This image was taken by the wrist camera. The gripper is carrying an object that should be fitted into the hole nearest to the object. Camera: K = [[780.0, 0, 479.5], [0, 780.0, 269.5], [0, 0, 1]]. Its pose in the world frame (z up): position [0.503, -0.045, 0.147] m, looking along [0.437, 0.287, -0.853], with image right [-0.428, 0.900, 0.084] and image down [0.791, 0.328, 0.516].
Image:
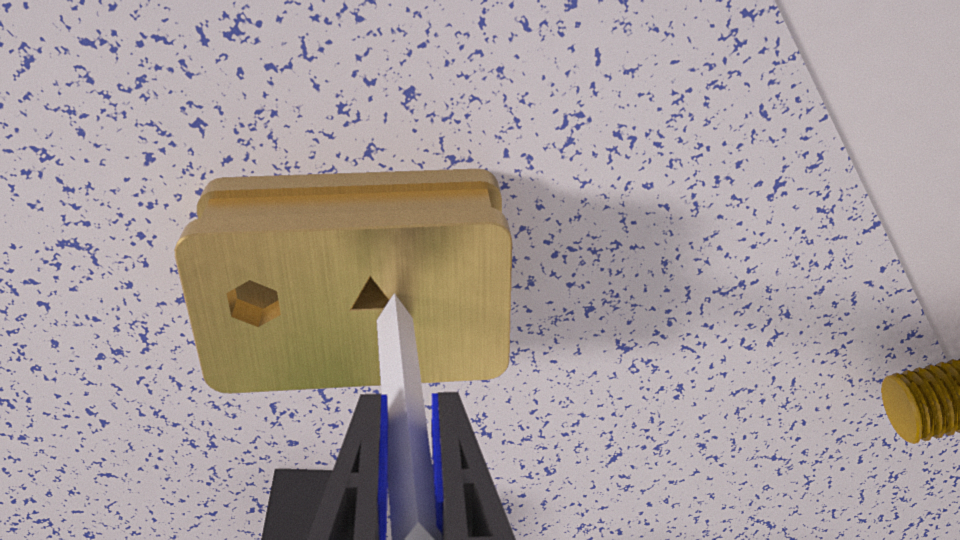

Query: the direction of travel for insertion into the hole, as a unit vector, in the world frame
[0.00, 0.00, -1.00]
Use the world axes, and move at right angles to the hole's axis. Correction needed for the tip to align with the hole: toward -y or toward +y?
-y
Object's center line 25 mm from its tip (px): (402, 383)
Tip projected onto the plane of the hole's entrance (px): (394, 309)
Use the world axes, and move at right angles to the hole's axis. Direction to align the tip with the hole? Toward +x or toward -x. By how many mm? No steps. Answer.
0.8 mm -x
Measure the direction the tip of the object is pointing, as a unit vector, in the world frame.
[0.03, -0.06, -1.00]
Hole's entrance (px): (372, 298)
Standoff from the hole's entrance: 0.4 mm
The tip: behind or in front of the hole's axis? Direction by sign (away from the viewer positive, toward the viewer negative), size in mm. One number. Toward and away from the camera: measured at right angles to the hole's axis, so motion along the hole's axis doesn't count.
2.7
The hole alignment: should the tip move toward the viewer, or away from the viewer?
Toward
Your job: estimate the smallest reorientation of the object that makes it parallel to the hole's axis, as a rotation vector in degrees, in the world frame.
[3, 2, 0]
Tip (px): (394, 310)
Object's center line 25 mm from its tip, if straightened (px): (393, 383)
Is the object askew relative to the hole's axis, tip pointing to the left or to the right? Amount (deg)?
4 deg left
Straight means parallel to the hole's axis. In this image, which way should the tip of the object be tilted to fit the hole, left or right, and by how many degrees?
Right, 4 degrees
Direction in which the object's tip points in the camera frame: [-0.15, -0.51, 0.85]
